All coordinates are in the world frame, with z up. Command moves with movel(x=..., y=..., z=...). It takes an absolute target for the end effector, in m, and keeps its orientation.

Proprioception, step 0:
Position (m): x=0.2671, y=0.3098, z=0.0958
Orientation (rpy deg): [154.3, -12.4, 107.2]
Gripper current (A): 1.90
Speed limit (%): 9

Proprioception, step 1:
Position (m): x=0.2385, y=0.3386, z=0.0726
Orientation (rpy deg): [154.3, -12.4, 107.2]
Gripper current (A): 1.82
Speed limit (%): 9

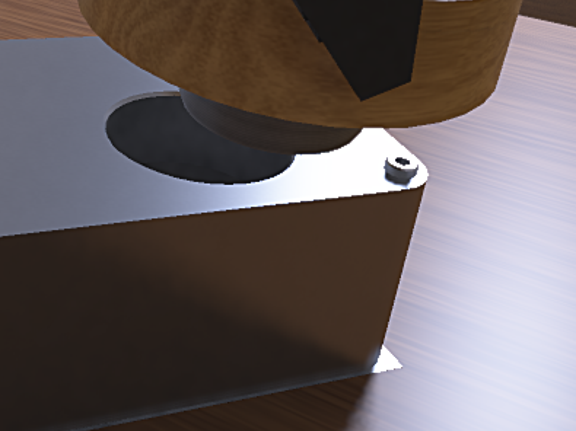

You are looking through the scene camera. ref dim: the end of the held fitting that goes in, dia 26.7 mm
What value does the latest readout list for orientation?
[154.3, -12.4, 107.2]
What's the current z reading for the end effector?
0.0726 m
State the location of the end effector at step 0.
x=0.2671, y=0.3098, z=0.0958
